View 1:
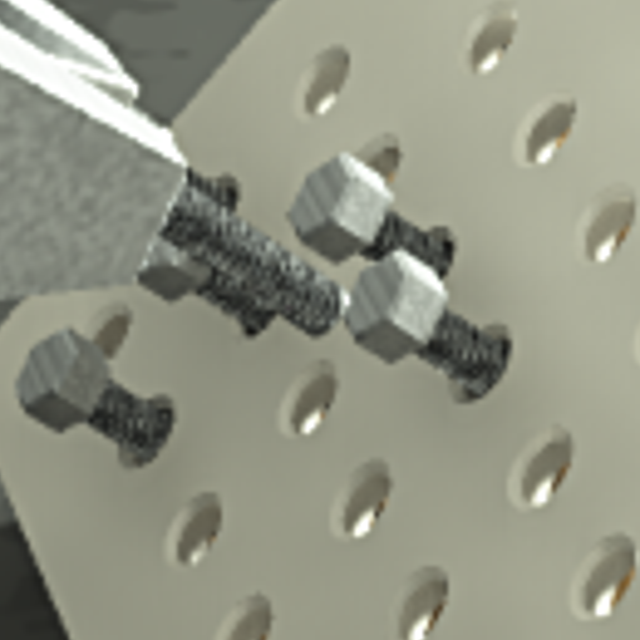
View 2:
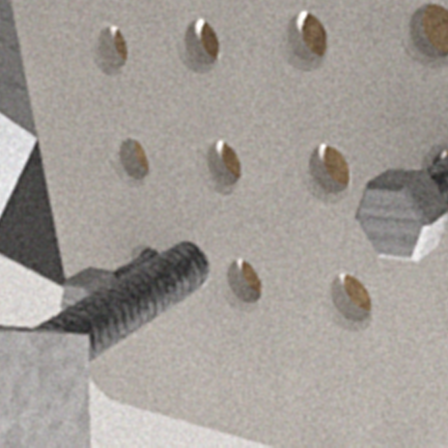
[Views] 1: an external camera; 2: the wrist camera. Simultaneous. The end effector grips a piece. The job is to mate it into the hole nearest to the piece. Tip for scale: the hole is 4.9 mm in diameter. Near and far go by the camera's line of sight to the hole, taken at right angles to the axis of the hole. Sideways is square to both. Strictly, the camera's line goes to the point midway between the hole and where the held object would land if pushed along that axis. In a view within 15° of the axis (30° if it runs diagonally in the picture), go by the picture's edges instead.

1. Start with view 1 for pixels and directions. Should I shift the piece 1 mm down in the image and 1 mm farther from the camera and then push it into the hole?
No. That move goes the wrong way. Tilt the piece's back end 3° closer to the camera, pivoting on its leading end. Shift the piece 1 mm down in the image and 1 mm closer to the camera. Then push it straight in.

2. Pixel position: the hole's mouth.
(539, 467)

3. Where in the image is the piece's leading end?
(329, 313)

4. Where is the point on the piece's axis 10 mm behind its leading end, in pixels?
(215, 237)

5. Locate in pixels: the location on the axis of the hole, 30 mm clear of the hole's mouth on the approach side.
(214, 256)

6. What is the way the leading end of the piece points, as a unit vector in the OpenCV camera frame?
[0.74, 0.44, 0.51]

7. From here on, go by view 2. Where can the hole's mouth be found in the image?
(324, 171)

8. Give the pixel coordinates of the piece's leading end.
(192, 263)

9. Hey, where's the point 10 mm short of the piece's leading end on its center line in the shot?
(97, 322)

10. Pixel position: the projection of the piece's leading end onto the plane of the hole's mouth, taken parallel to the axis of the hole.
(337, 178)

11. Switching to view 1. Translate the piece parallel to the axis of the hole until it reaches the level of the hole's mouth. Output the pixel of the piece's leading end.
(539, 450)

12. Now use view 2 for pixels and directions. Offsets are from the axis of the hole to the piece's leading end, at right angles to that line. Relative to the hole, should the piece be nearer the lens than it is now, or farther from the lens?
Farther

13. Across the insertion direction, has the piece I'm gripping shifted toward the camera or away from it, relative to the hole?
It has shifted toward the camera.
